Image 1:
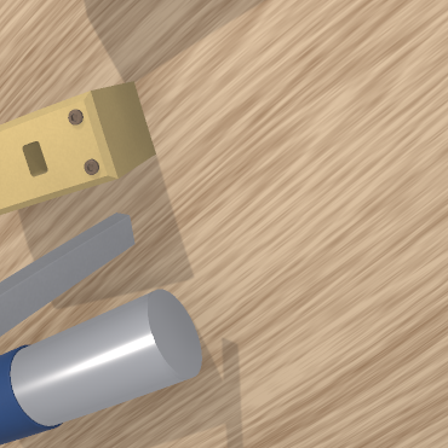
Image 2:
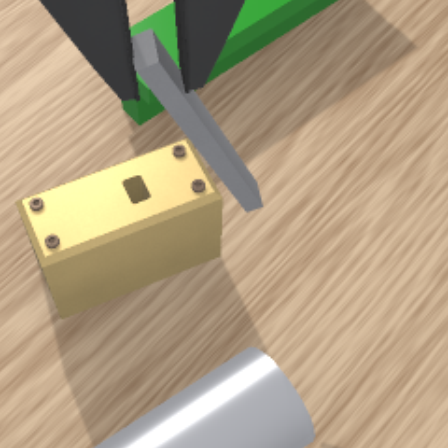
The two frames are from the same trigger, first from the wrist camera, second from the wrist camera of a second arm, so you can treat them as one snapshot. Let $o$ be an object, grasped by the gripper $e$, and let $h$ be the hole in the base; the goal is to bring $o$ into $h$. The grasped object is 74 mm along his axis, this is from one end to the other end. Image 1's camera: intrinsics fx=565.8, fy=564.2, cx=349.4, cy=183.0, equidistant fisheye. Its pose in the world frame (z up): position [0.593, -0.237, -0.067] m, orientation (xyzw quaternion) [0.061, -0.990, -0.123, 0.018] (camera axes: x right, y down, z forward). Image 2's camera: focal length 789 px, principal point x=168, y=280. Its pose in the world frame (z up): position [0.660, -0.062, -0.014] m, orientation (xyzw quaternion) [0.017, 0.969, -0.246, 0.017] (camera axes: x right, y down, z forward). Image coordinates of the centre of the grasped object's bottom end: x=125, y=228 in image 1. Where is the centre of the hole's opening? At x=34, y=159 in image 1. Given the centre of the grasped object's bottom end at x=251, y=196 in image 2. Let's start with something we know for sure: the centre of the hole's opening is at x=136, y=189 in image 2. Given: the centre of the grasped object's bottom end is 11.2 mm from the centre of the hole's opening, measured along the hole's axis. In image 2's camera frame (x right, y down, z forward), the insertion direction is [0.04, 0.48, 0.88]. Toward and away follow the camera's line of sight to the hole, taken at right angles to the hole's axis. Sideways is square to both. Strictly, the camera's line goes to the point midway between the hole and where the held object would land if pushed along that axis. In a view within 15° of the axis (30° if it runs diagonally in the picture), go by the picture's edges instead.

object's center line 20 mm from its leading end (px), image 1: x=71, y=262
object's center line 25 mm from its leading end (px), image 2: x=223, y=158
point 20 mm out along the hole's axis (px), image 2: x=130, y=147
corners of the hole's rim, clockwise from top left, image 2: x=120, y=181, x=140, y=174, x=152, y=197, x=132, y=204
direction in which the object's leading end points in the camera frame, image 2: [0.38, 0.29, 0.88]
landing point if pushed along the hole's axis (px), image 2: x=249, y=218
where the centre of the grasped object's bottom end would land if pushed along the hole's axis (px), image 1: x=139, y=215

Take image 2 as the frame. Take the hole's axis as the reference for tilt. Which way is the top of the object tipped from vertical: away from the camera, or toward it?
toward

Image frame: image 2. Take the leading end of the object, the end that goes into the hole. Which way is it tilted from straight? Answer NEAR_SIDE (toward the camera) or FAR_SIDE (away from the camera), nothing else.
FAR_SIDE

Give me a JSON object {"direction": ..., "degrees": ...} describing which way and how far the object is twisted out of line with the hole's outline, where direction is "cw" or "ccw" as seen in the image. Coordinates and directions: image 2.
{"direction": "cw", "degrees": 14.7}

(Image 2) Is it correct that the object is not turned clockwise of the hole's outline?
No

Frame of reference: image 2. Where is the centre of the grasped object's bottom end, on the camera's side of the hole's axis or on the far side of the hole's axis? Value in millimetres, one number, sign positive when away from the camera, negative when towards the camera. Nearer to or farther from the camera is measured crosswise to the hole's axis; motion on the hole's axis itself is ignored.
-12

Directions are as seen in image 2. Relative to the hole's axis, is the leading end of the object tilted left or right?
right

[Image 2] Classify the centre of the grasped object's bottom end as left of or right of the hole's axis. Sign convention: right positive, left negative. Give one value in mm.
33

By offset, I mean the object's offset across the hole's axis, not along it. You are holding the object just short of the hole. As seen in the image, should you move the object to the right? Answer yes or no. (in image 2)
No

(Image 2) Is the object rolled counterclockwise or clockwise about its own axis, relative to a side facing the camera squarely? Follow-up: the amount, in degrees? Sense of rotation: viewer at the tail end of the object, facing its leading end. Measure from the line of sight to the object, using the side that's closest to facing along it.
19.8 degrees clockwise

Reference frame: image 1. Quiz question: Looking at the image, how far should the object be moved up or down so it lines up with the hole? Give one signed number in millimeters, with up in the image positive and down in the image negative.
+29 mm

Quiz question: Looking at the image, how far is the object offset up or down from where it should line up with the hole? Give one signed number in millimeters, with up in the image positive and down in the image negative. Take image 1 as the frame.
-29 mm
